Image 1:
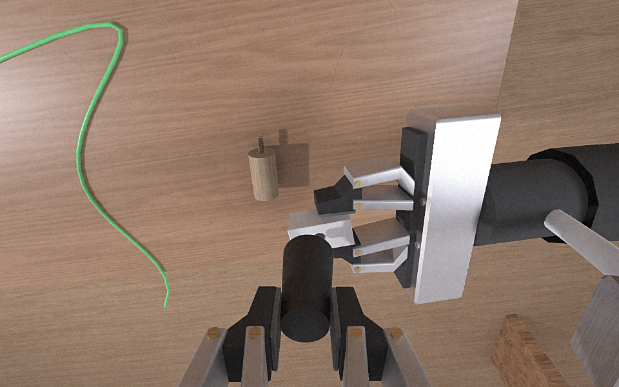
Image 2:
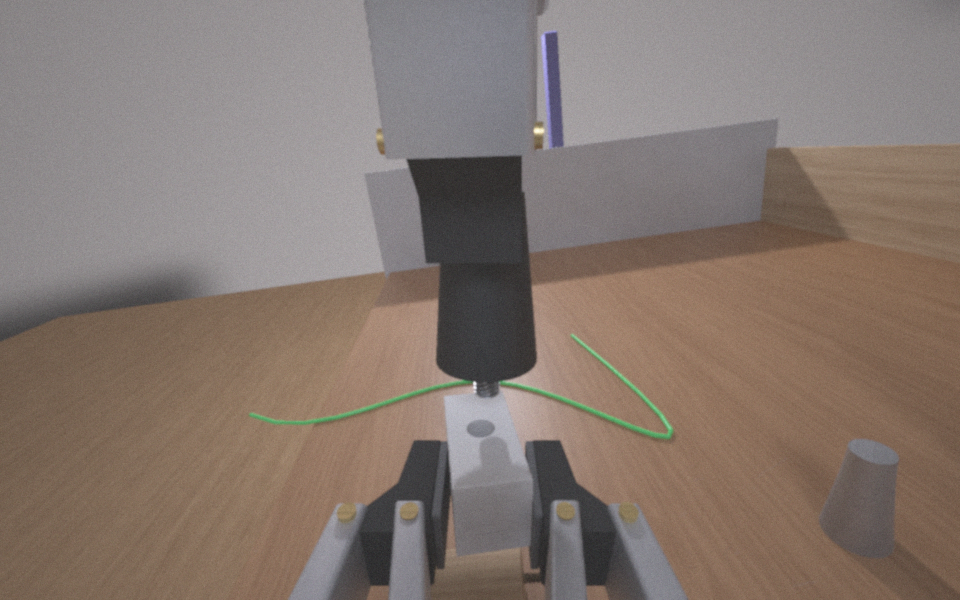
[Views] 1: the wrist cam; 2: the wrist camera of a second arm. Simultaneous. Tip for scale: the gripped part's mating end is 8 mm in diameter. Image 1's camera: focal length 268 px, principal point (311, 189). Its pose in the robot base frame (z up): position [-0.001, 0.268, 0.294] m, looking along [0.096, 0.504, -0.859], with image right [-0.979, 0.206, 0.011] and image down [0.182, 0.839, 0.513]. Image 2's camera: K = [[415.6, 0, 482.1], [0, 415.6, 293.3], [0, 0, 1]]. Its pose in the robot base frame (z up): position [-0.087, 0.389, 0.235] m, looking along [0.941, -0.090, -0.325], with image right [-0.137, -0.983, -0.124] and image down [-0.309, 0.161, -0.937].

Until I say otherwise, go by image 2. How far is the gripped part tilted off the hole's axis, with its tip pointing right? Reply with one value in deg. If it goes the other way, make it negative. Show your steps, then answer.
Tip at (487, 392)
30 mm back along its center line: (485, 298)
If it were straight, that would be at (484, 299)
The difference has a component of 0.9 px right
At about 3.54 px/mm, that's 0.9 / 3.54 = 0.3 mm
Its rear end leans asin(0.3 / 30) = 1° that way, so its tip points left
Answer: -1

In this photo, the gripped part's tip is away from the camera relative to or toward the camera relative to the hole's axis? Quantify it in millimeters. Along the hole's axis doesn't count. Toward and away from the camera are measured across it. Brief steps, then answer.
Image 2: tip at (487, 392), hole at (480, 428)
Image 1: tip at (309, 243), hole at (319, 238)
Let g be the gap along the axis, d the offset away from image 2's camera, and s the offset to the right in image 2
s ≈ 2.2 mm
In image 2 it looks 10.3 mm out along the axis: 0.8 g + 0.6 d - 0.01 s = 10.3
In image 1 it looks -7.0 mm across the axis (right is positive): -1.0 d - 0.03 s = -7.0
Solving: g = 7.7 mm, d = 6.9 mm
Answer: away, 6.9 mm

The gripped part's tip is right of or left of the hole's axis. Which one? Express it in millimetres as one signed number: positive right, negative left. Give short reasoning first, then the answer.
Tip at (487, 392), hole at (480, 428)
Gap along the axis ≈ 7.7 mm
Pushed straight in, it lands at (487, 414)
Its miss has a component of 7.3 px right
Scale that way ≈ 3.3 px/mm
Offset = 7.3 / 3.3 = 2.2 mm
Answer: 2.2

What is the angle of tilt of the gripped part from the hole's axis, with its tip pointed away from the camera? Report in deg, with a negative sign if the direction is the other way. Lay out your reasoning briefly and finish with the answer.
If it were straight, the gripped part would be seen about 58° from end-on
It's seen about 59° from end-on
Its rear end leans 59 - 58 = 1° away from the camera, so its tip points toward the camera
Answer: -1
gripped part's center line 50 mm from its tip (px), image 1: (305, 308)
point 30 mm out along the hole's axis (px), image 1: (321, 270)
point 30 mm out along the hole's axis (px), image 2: (477, 335)
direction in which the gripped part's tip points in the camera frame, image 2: [0.02, 0.95, 0.30]
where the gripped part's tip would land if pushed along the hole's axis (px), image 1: (309, 236)

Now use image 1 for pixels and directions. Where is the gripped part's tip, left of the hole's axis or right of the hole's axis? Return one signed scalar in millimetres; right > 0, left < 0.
-7.1

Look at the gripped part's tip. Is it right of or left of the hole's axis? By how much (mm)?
left, 7.1 mm
